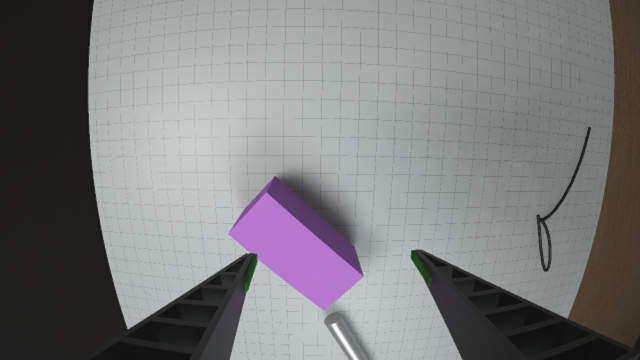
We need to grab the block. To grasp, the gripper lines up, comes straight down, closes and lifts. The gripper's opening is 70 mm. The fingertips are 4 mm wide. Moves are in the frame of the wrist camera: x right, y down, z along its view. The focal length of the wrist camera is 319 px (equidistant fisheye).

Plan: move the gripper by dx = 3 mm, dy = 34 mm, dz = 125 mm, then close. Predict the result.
A finger hits the block on the way in.

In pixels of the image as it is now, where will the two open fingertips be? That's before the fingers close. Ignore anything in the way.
(290, 261) and (372, 259)

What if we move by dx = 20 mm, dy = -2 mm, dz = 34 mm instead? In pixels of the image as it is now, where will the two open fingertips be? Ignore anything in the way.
(304, 239) and (427, 235)

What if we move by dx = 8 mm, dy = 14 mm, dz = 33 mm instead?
(283, 267) and (406, 263)

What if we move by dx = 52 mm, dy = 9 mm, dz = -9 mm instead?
(376, 281) and (512, 267)

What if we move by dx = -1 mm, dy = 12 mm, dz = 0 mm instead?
(256, 282) and (407, 278)
